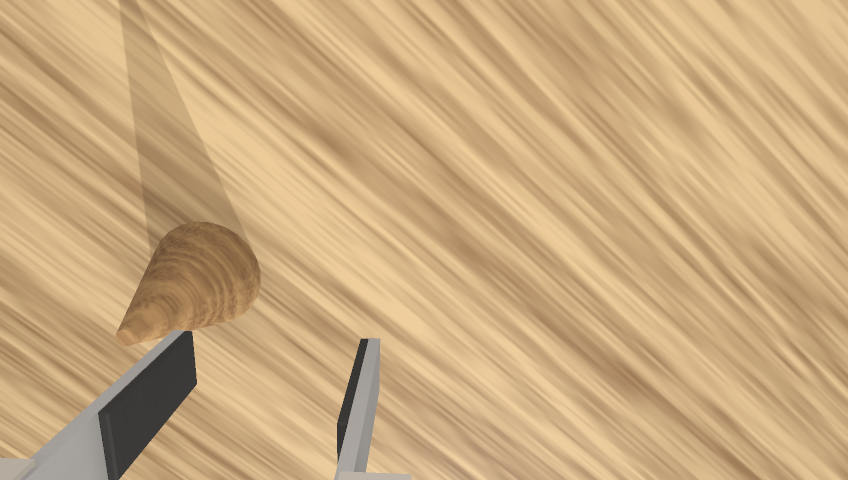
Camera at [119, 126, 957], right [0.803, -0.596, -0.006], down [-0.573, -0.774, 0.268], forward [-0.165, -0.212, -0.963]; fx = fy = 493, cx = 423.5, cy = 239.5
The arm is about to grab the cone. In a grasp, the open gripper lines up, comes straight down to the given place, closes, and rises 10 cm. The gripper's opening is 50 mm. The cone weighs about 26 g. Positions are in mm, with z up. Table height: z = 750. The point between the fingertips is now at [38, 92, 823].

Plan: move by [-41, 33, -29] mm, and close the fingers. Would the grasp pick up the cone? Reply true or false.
true

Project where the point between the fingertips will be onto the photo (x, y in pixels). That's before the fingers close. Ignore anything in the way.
[153, 315]

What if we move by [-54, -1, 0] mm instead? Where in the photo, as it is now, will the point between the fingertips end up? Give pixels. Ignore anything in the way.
[153, 454]

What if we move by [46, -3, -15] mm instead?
[407, 267]
